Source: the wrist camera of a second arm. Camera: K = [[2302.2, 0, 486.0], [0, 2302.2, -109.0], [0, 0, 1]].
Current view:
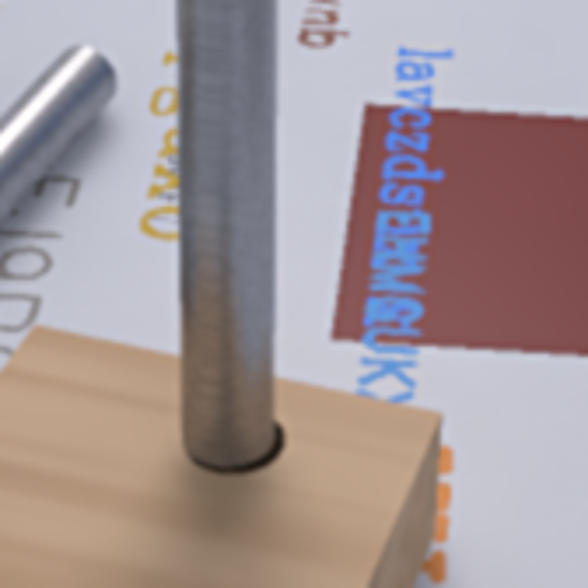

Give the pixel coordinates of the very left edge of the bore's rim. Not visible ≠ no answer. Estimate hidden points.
(183,441)
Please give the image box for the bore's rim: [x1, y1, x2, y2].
[183, 406, 285, 474]
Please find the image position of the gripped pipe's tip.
(228,436)
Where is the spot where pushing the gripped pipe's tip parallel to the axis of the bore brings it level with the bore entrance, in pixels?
(228,438)
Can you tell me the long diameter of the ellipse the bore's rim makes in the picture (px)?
103 px
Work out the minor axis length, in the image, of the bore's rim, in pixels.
68 px
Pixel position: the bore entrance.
(234,440)
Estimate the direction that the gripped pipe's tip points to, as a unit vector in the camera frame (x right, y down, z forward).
[-0.05, 0.90, 0.42]
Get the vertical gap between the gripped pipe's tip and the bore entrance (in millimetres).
0 mm
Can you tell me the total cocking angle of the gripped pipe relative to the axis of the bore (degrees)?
2°
